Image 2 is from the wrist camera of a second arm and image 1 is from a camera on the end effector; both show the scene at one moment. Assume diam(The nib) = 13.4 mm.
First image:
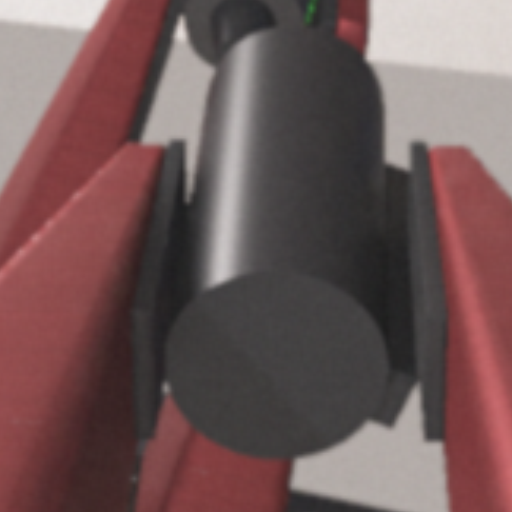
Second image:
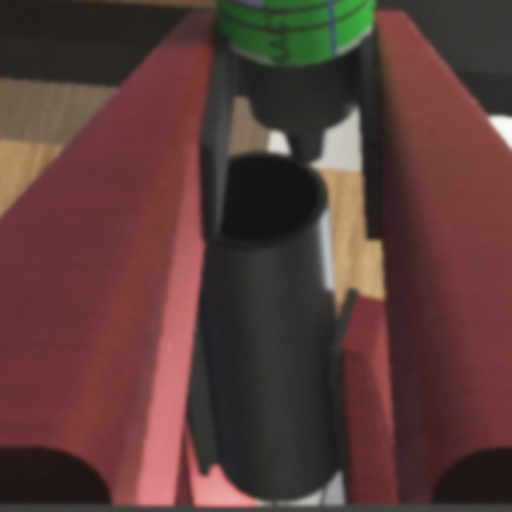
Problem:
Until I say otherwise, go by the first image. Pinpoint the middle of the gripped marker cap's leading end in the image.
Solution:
[295, 106]
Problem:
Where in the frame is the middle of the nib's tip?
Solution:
[236, 57]
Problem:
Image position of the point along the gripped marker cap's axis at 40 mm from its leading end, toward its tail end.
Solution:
[278, 335]
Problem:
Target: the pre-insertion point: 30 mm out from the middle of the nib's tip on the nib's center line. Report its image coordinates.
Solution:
[203, 229]
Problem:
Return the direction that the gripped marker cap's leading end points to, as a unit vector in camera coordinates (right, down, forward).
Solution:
[0.03, -0.44, 0.90]
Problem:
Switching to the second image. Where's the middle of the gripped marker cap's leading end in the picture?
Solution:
[256, 196]
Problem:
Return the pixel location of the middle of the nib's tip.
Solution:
[307, 153]
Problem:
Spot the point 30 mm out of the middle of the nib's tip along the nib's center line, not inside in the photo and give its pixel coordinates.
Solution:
[325, 350]
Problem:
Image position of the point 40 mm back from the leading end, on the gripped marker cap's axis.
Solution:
[278, 426]
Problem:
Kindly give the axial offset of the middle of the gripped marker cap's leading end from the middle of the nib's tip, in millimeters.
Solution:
5.8 mm
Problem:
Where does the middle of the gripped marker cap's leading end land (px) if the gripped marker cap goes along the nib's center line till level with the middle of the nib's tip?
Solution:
[251, 156]
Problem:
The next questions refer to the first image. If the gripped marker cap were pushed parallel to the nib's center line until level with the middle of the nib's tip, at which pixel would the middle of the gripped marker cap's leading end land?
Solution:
[299, 76]
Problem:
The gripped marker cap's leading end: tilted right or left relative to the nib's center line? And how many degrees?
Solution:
Left, 1.4 degrees
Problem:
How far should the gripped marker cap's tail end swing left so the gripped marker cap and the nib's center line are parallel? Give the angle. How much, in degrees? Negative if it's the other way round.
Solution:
1.4
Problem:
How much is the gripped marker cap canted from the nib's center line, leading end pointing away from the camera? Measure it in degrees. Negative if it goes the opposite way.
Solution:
4.3
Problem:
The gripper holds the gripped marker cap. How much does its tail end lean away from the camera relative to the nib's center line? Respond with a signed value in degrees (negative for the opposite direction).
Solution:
-4.3
